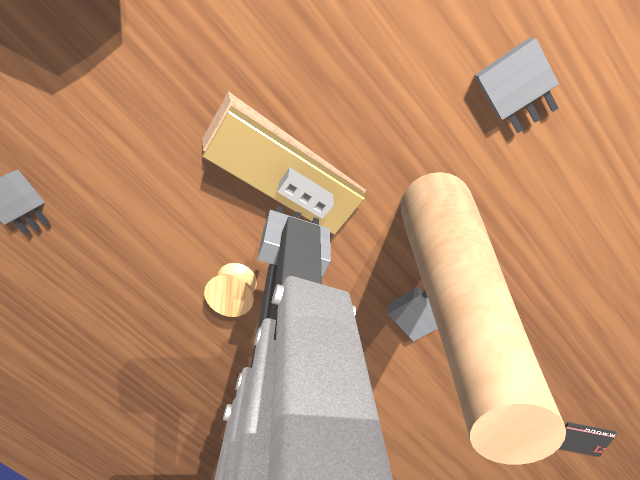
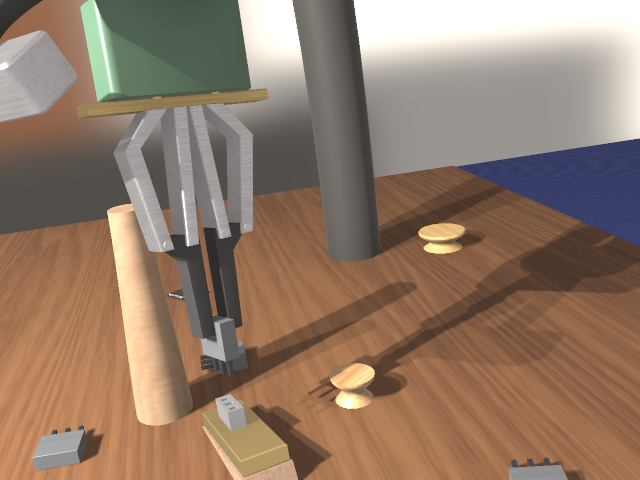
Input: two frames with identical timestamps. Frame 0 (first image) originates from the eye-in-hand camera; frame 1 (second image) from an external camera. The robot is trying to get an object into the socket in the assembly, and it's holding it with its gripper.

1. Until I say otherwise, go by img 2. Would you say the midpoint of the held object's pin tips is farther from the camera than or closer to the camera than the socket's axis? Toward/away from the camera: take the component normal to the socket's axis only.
Closer

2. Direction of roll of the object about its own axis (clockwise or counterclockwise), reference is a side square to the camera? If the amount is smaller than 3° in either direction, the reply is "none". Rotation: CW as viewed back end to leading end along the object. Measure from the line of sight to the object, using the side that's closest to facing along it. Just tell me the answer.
Counterclockwise

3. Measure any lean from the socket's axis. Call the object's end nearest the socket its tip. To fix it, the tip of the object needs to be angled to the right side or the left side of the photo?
It needs to be angled to the right side.

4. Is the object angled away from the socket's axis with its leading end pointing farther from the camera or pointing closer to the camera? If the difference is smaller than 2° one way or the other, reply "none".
none

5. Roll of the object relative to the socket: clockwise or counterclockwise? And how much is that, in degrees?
14° counterclockwise
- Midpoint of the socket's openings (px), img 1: (305, 198)
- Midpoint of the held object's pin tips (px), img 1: (297, 214)
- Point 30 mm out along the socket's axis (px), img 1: (304, 231)
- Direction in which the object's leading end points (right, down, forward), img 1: [0.00, -0.57, 0.82]
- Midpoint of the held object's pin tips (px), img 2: (224, 373)
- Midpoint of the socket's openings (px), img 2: (228, 402)
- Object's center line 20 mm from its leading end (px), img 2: (218, 339)
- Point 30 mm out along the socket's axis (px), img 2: (219, 353)
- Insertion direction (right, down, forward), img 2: [0.16, 0.97, 0.18]
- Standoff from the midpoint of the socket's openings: 19 mm
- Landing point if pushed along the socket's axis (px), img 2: (230, 404)
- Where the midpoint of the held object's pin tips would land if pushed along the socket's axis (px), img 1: (299, 194)
